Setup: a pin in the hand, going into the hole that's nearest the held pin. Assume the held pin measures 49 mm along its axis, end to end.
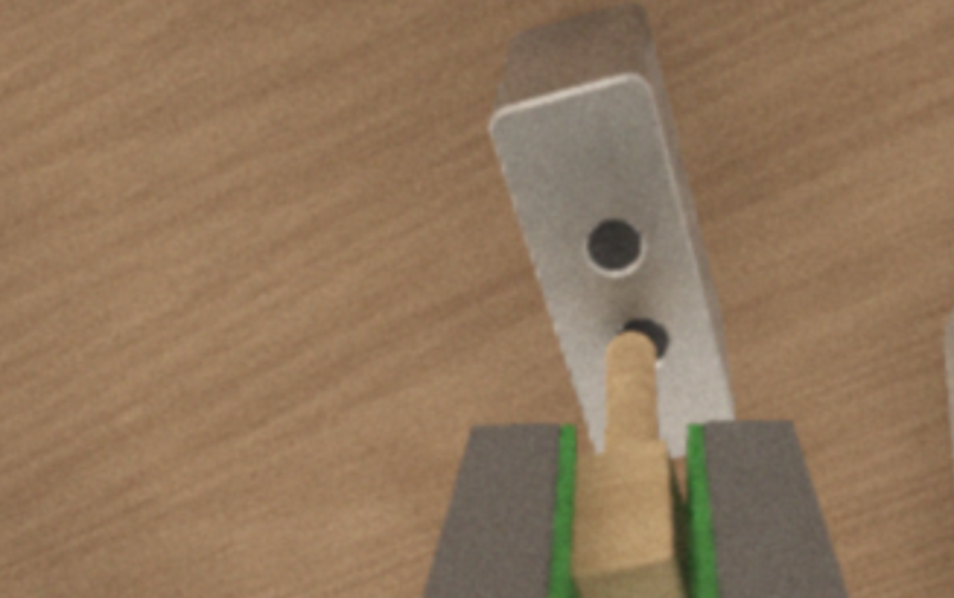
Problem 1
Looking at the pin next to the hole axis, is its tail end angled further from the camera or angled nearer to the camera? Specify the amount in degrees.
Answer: 0.0°

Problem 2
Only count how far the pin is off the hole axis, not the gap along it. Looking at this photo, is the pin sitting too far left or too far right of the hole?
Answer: It's sitting too far left.

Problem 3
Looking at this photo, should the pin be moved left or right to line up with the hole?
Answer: It should be moved right.
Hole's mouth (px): (642, 344)
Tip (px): (630, 353)
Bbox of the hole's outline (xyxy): [616, 320, 669, 367]
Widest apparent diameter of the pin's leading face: 49 px
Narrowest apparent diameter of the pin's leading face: 43 px
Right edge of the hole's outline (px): (669, 343)
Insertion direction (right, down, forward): [0.03, -0.56, 0.83]
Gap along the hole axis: 2.8 mm
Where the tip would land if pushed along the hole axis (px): (630, 343)
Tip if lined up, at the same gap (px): (642, 354)
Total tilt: 0.0°
